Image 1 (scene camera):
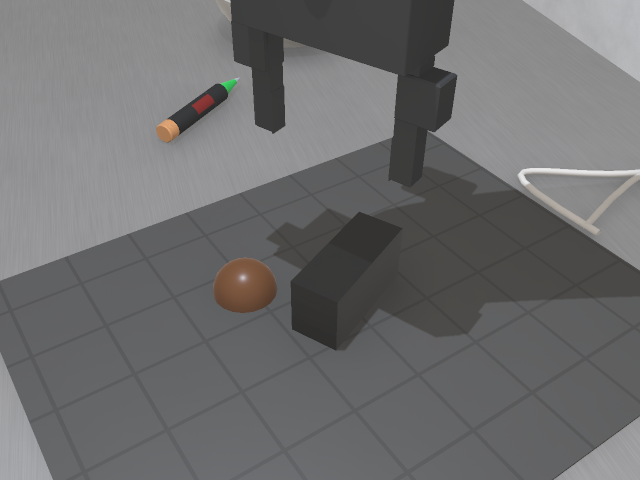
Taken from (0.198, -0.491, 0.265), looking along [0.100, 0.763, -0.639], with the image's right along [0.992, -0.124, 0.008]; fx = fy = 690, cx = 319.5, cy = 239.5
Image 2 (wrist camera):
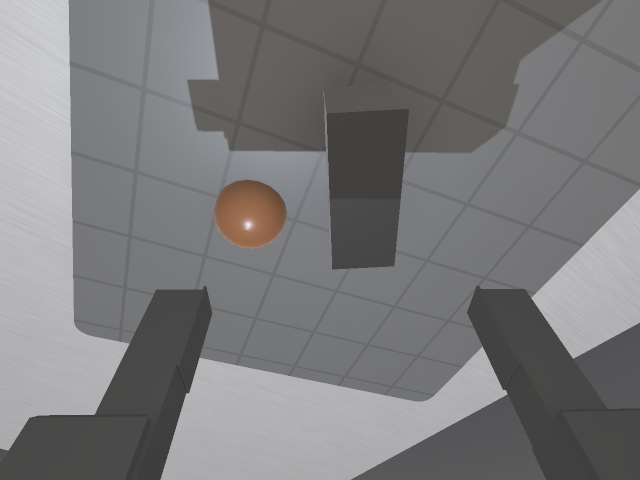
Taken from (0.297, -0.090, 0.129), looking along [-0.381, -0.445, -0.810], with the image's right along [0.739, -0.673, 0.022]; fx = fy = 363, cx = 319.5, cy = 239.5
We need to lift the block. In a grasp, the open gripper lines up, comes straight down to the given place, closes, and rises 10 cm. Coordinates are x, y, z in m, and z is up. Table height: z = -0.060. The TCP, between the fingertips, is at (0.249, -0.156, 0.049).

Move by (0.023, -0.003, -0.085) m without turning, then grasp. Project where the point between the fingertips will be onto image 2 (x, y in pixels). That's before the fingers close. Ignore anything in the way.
(369, 152)

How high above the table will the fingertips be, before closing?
0.024 m

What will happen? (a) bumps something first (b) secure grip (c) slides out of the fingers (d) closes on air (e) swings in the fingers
b

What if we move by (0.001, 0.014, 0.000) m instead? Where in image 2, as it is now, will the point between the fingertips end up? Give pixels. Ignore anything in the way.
(313, 272)

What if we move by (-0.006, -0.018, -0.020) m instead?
(356, 293)
